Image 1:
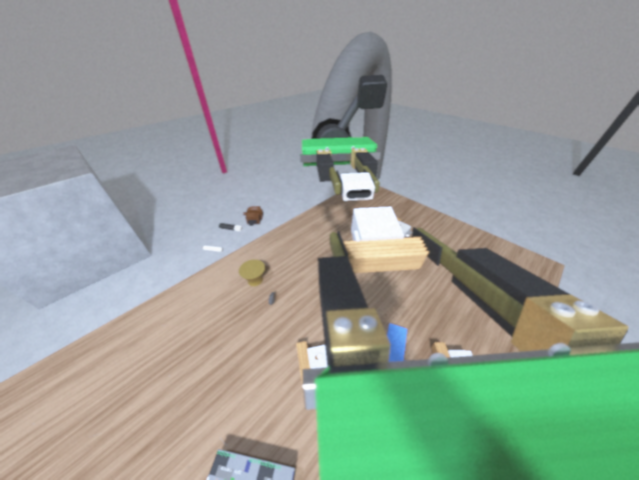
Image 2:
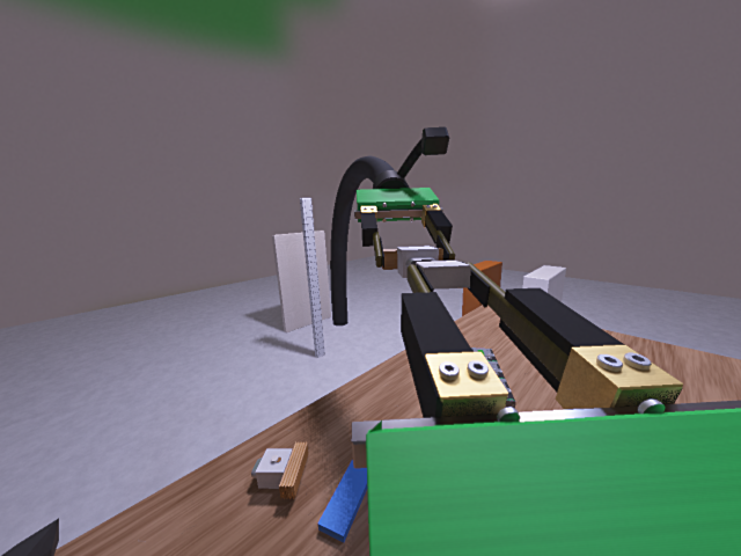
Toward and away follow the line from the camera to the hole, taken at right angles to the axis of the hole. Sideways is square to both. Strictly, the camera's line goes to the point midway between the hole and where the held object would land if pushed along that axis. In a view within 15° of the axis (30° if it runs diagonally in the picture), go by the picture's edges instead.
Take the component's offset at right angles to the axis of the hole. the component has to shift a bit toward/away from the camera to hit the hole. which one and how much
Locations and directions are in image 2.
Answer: away, 2.4 mm
